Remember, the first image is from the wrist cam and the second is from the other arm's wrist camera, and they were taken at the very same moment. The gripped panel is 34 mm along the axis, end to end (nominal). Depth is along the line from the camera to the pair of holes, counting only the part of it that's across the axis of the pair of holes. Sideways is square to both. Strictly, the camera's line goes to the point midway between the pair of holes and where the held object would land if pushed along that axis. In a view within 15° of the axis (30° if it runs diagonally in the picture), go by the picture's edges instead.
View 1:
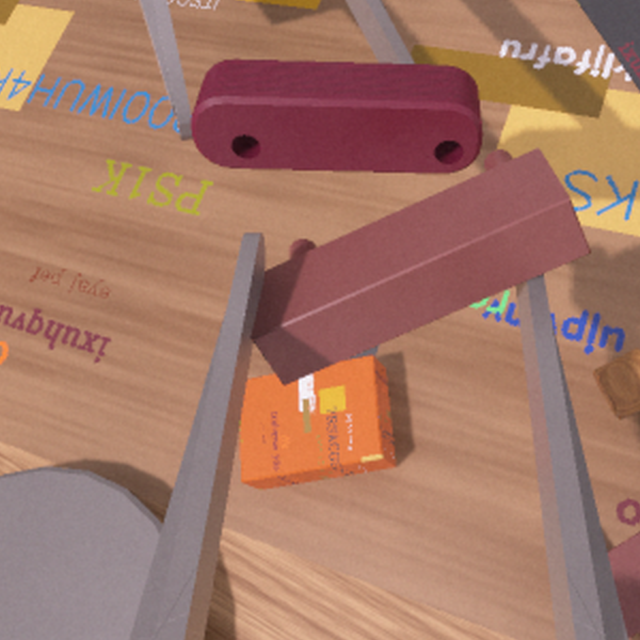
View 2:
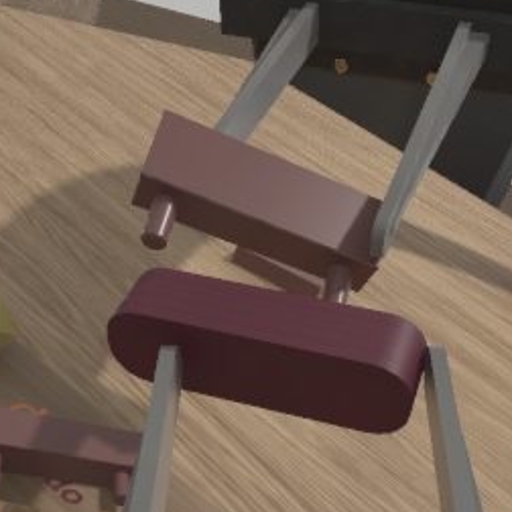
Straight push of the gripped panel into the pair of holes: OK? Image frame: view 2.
Not yet. Tilt the gripped panel's rear end 11.3° to the right and 9.7° further from the camera, pivoting on its leading end. Turn it 24.8° clockwise, as seen from its rear end. Shift the gripped panel 10.0 mm to the right and 6.2 mm nearer to the camera. Then slide it straight in.
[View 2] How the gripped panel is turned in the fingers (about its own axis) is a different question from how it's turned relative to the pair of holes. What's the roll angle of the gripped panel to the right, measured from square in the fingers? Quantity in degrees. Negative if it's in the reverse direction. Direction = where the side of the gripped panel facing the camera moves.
25.6
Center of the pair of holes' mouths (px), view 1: (347, 149)
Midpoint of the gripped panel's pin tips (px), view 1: (399, 206)
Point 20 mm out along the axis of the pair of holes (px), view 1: (342, 209)
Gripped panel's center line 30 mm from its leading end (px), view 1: (418, 284)
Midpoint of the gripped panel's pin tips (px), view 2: (245, 278)
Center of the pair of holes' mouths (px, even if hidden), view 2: (269, 329)
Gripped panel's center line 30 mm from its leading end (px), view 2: (270, 184)
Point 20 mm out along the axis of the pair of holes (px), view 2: (297, 273)
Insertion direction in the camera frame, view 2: [-0.30, 0.69, -0.66]
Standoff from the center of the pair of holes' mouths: 16.7 mm
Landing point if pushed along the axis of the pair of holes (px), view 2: (219, 324)
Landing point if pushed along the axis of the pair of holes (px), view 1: (400, 157)
